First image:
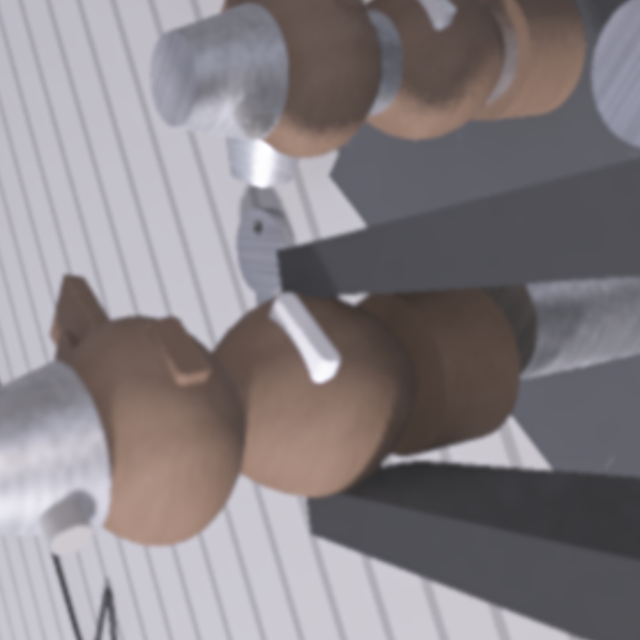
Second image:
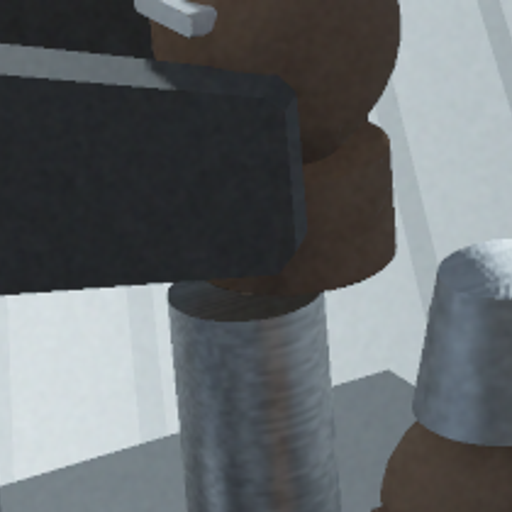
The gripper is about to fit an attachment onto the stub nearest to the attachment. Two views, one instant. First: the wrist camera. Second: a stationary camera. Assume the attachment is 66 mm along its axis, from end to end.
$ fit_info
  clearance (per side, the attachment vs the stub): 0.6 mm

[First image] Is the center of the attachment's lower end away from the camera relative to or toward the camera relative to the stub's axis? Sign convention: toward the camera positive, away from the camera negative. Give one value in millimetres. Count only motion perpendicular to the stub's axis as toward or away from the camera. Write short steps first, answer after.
The first image: leading end at (461, 359), stub at (490, 321)
The second image: leading end at (293, 256), stub at (245, 289)
Let g be the gap along the axis, d the offset away from the first image's camera, and s the offset downward in the first image
s ≈ 3.8 mm
In the first image it looks 4.2 mm out along the axis: 0.74 g + 0.67 d - 0.01 s = 4.2
In the second image it looks 4.9 mm across the axis (right is positive): 0.99 d + 0.15 s = 4.9
Solving: g = 1.8 mm, d = 4.4 mm
Final answer: -4.4
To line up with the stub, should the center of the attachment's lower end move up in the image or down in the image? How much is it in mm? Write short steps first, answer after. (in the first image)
Leading end at (461, 359), stub at (490, 321)
Gap along the axis ≈ 1.7 mm
Pushed straight on, it lands at (472, 356)
Its miss has a component of 31.0 px down in the image
Scale that way ≈ 8.22 px/mm
Offset = 31.0 / 8.22 = 3.8 mm
Final answer: up, 3.8 mm
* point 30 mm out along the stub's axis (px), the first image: (282, 361)
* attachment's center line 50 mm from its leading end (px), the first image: (99, 441)
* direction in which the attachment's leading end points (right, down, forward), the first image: [0.90, -0.18, 0.40]
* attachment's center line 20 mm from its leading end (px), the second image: (278, 60)
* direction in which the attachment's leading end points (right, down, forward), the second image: [0.04, 0.88, 0.46]
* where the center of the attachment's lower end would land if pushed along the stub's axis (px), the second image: (294, 273)
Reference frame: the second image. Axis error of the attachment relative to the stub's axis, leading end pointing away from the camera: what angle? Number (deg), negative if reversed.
-1
